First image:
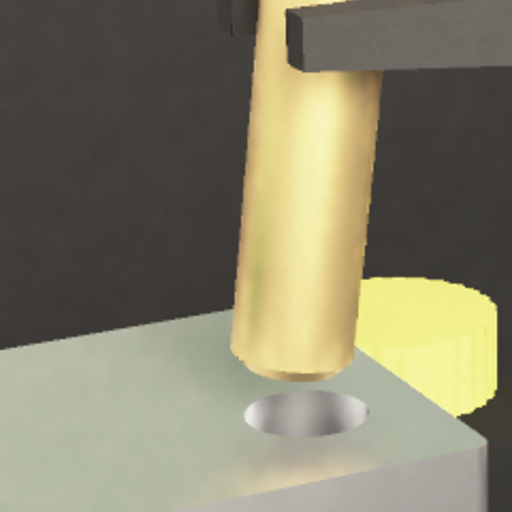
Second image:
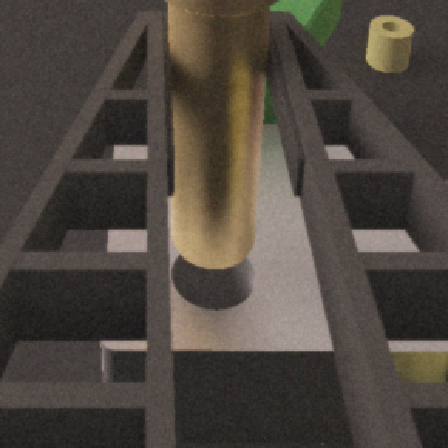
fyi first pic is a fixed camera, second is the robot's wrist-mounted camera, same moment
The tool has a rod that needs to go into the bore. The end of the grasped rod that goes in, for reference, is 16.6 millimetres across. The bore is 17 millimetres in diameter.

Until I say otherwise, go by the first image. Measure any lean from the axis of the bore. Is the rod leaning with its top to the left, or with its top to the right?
Top to the right

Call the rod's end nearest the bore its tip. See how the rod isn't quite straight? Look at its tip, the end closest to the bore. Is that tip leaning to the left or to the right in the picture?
Left

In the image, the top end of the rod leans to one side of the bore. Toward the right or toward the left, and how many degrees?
Toward the right, 7°

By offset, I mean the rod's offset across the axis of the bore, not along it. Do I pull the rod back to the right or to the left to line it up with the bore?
right

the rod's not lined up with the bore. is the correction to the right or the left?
to the right

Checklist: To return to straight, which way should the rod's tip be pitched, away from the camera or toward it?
The tip should be pitched 2° away from the camera.

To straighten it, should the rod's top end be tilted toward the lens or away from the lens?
Toward the lens, 2 degrees.

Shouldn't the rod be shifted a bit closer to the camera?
No

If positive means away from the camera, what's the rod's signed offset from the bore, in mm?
-1.0 mm
